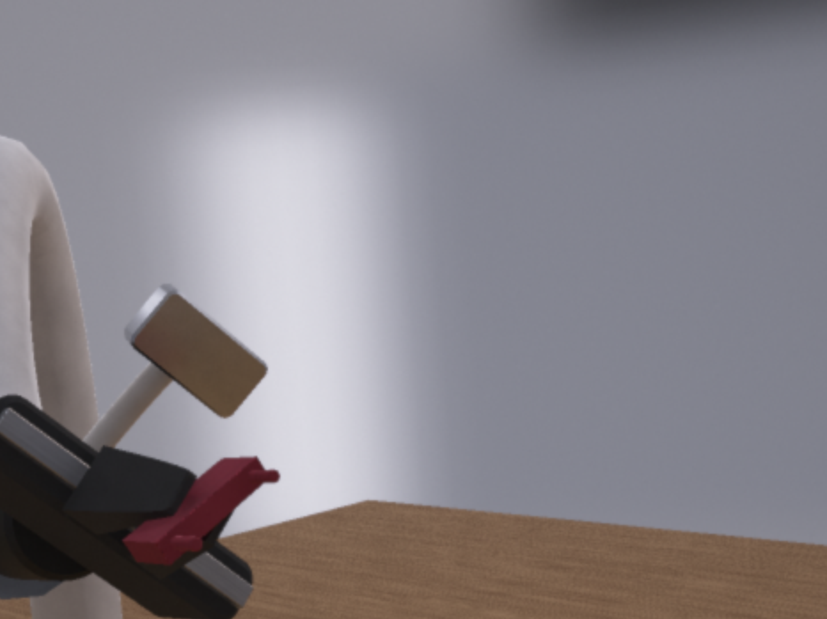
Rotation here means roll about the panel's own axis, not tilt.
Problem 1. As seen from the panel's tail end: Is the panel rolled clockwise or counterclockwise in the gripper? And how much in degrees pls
19 deg counterclockwise
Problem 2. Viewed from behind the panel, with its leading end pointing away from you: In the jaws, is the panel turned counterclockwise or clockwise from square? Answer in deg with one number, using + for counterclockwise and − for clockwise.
19
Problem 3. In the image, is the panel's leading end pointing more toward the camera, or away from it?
toward
